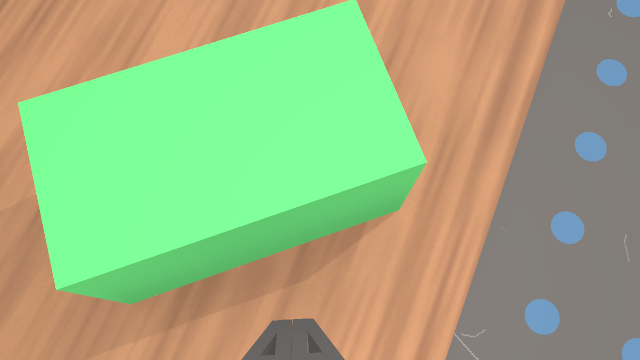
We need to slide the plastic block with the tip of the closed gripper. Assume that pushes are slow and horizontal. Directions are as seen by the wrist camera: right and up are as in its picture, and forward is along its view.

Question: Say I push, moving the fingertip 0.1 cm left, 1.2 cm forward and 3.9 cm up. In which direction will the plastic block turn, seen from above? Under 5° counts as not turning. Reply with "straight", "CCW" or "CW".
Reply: CCW

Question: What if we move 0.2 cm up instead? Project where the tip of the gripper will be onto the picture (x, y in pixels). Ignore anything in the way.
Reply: (292, 325)

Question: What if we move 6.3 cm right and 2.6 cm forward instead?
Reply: (522, 306)
